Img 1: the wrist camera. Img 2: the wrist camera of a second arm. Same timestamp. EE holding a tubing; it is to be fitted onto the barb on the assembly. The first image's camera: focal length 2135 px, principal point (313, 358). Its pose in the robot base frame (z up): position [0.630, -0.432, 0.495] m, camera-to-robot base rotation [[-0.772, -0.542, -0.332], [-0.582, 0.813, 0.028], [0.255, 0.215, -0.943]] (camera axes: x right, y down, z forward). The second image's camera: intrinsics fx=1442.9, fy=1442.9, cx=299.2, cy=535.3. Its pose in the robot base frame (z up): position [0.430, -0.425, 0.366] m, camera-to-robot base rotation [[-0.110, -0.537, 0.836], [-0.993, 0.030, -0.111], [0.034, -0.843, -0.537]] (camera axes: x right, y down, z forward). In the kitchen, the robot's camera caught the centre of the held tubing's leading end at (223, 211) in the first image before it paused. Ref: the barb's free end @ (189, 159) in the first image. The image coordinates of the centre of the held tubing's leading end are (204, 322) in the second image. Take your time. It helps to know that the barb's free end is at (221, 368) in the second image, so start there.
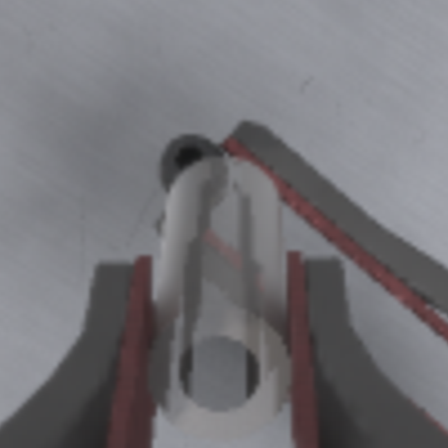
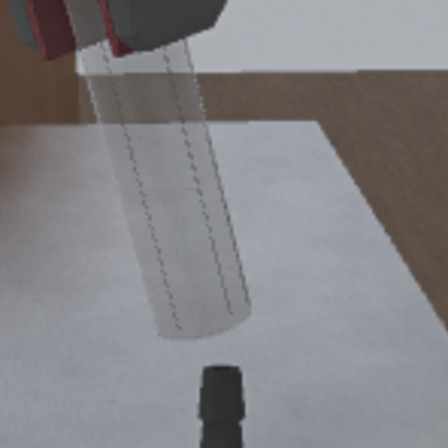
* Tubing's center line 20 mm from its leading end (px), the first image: (222, 277)
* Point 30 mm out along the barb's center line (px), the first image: (185, 144)
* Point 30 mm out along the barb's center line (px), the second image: (222, 98)
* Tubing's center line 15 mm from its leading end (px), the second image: (170, 191)
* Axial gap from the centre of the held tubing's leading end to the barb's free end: 6 mm
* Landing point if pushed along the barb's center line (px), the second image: (205, 377)
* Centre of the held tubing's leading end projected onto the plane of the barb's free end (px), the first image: (223, 212)
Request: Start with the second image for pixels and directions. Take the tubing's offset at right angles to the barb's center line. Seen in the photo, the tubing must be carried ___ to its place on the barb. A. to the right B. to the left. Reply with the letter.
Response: A
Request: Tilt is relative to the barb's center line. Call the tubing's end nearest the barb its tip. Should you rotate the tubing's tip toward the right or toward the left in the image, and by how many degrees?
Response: Toward the left, 14°
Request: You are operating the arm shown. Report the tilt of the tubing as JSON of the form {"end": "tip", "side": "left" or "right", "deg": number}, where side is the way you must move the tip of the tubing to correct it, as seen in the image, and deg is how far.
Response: {"end": "tip", "side": "left", "deg": 14}
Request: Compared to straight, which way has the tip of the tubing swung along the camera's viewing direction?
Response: Away from the camera
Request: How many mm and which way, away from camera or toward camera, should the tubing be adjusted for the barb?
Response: 6 mm away from the camera.
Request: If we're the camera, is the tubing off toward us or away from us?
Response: toward us
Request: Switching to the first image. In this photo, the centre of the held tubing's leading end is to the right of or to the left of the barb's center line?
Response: Right
